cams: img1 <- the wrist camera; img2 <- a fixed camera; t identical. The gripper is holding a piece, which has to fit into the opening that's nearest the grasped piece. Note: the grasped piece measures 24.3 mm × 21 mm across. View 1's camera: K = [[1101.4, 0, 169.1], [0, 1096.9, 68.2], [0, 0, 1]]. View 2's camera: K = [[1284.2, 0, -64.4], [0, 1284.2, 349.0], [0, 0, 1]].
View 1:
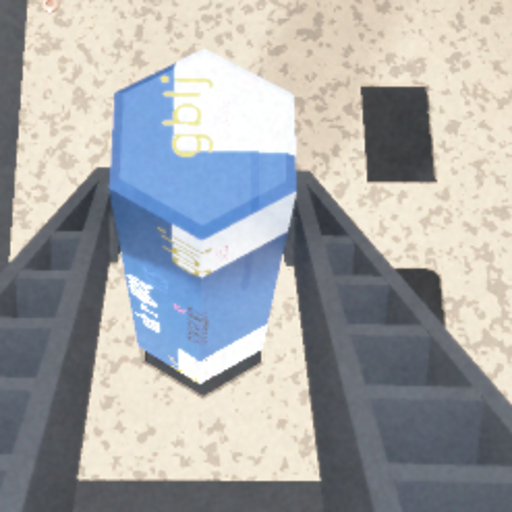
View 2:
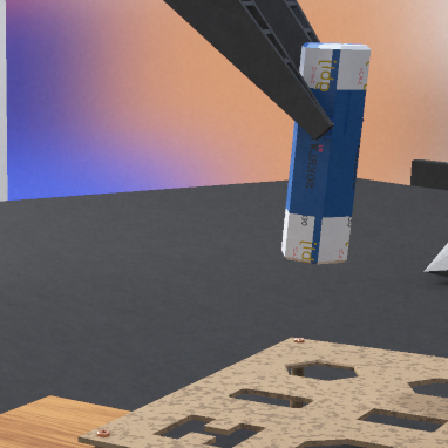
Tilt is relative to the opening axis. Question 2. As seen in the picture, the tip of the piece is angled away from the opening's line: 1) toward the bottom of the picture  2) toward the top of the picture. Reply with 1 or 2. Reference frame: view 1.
1
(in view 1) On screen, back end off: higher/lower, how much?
Higher, 3.6°
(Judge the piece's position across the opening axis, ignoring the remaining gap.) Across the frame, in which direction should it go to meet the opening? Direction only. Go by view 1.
right
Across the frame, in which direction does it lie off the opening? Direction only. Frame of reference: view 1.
left
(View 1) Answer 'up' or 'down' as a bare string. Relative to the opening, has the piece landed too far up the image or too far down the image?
down
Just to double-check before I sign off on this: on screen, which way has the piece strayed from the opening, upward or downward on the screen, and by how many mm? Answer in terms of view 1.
Downward, 5.8 mm
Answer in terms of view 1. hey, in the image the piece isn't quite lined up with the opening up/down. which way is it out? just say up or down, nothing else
down
